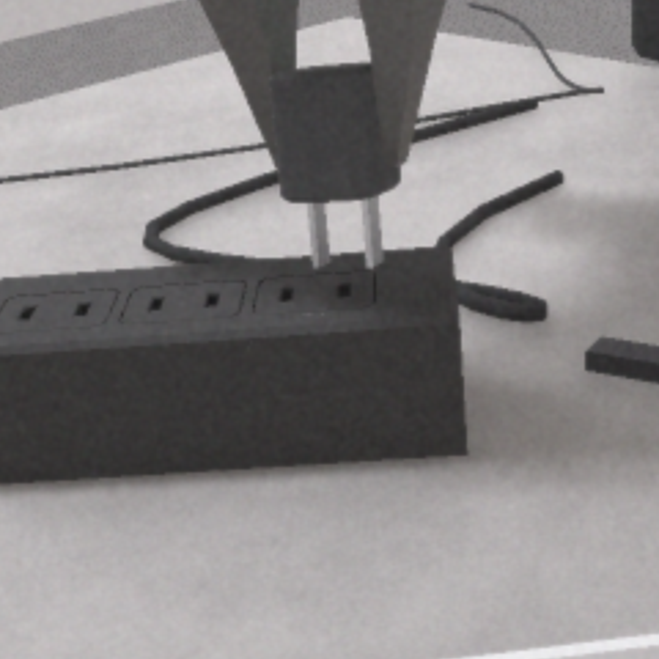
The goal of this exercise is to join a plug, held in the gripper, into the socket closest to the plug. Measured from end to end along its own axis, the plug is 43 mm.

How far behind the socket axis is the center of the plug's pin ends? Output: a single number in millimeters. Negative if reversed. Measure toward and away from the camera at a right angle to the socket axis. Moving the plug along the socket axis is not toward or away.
-0.9

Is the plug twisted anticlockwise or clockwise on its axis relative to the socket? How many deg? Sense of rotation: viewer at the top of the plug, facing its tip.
20° clockwise

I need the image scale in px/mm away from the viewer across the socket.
1.7

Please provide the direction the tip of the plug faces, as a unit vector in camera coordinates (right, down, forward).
[0.09, 0.96, 0.26]

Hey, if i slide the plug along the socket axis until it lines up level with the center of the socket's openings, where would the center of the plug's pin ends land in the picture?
(350, 290)

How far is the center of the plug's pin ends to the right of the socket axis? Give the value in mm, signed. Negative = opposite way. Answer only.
7.8

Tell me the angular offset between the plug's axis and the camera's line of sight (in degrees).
80

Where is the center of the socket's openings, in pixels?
(315, 292)

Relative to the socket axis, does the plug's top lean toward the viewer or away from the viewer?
Away

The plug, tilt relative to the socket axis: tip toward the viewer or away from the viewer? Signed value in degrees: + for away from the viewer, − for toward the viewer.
-11

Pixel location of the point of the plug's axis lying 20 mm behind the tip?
(340, 175)

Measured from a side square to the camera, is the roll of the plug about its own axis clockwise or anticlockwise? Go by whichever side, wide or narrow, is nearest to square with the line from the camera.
Clockwise
